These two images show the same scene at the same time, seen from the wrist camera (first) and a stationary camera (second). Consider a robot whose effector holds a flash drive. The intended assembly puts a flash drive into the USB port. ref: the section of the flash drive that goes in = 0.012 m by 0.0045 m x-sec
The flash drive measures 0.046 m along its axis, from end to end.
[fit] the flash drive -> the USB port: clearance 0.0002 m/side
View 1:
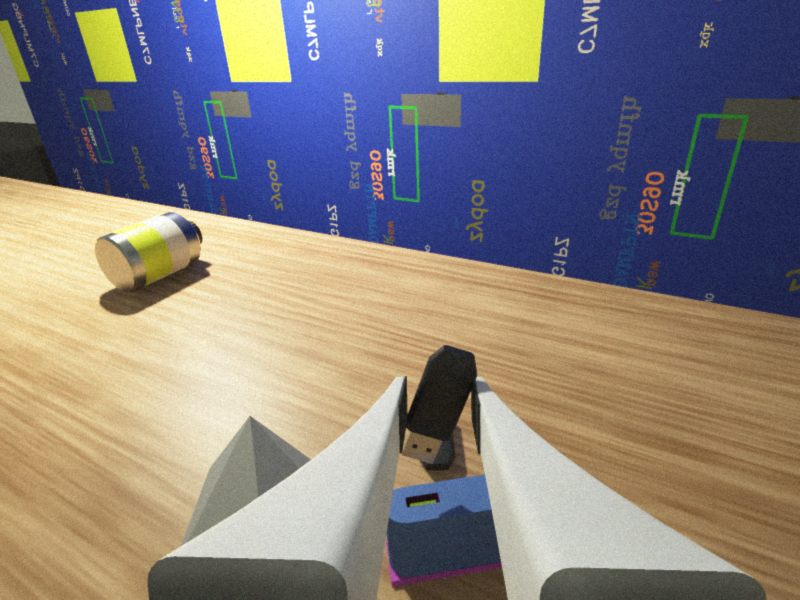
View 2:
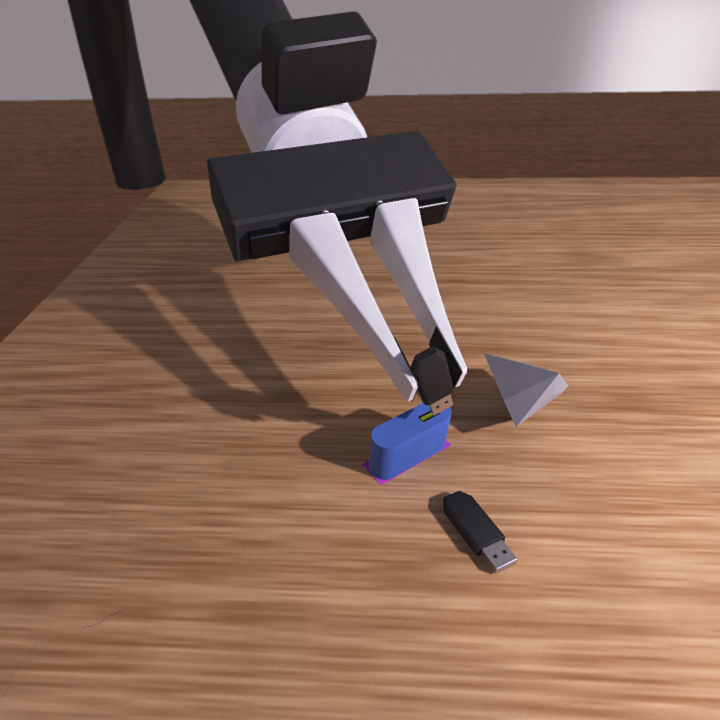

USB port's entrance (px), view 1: x=422, y=499
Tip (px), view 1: x=417, y=456
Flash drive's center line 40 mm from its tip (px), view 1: x=452, y=366
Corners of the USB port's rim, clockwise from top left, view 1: x=405, y=497, x=437, y=492, x=440, y=502, x=407, y=507
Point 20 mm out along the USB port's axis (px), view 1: x=420, y=456
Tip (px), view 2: x=441, y=407
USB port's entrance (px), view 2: x=428, y=415
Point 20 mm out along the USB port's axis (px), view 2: x=433, y=389
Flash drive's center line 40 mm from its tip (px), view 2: x=427, y=362
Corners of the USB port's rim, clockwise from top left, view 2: x=417, y=417, x=434, y=408, x=440, y=413, x=423, y=422
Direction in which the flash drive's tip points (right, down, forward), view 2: [0.28, 0.61, 0.75]
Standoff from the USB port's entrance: 1.34 cm
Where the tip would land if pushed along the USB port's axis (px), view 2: x=438, y=424
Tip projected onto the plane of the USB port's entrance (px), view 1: x=418, y=483
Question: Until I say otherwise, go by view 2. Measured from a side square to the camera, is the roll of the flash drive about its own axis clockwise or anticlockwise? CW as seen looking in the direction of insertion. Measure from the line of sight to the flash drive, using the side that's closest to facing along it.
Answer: Anticlockwise
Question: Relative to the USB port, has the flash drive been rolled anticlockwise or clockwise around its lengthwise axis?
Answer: Clockwise
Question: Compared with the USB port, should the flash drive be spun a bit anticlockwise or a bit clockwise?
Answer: anticlockwise
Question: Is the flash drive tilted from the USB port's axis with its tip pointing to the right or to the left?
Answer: Right
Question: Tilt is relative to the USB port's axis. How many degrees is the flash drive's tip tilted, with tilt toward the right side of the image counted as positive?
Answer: 15°
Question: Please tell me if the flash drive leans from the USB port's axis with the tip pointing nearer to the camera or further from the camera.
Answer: Further
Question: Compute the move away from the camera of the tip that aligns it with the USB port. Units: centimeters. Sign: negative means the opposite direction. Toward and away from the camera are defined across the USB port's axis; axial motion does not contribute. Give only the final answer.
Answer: 0.55
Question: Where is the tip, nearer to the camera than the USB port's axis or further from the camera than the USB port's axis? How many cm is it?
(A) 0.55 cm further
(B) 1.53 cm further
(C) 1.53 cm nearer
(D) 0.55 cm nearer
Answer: D
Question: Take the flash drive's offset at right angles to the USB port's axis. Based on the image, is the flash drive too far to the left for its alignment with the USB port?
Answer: No
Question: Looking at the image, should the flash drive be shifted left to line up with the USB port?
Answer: Yes
